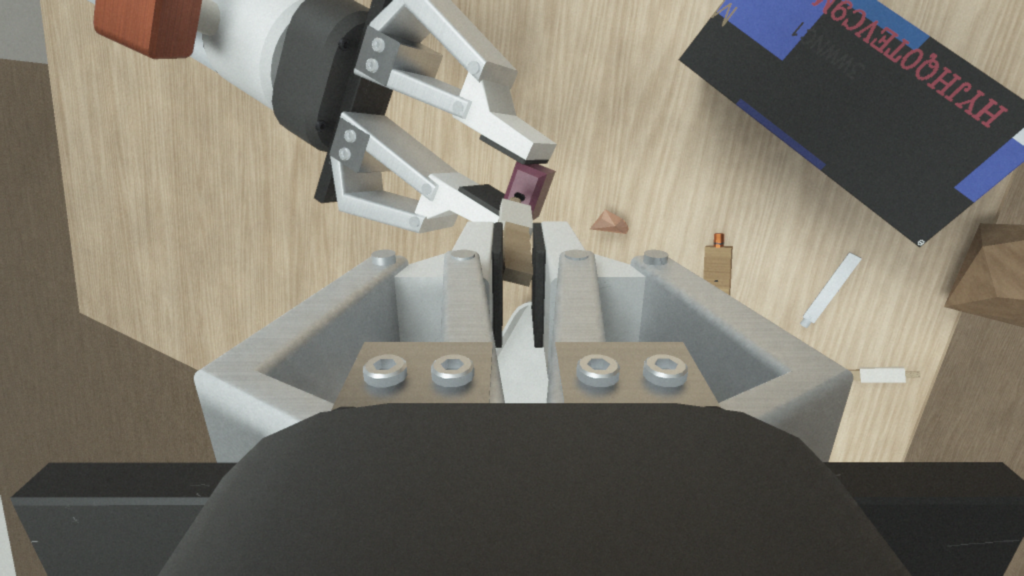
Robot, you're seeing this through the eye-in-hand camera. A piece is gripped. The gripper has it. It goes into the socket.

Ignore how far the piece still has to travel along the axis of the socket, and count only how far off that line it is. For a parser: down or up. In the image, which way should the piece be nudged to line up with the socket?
up
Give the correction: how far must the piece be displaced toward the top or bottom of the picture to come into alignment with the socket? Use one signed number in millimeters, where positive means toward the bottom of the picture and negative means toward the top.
-0.7 mm
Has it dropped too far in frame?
Yes
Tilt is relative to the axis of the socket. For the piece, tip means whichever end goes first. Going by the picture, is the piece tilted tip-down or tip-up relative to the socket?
tip-up
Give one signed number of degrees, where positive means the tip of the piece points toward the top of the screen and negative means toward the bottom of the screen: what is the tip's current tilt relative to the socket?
14
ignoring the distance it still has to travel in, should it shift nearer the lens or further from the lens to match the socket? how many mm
further from the lens, 1.5 mm
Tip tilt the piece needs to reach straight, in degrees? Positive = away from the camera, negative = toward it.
-14°
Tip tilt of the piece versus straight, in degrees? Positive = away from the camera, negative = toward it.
+14°
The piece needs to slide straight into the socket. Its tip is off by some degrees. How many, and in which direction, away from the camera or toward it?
14 degrees, away from the camera.
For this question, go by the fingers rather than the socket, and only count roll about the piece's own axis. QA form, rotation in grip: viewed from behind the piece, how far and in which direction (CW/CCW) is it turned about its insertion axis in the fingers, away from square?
15° CW
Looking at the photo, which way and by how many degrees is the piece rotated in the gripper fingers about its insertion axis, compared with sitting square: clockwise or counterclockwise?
clockwise, 15°
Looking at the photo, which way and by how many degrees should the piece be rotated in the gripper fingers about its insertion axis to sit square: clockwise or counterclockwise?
counterclockwise, 15°
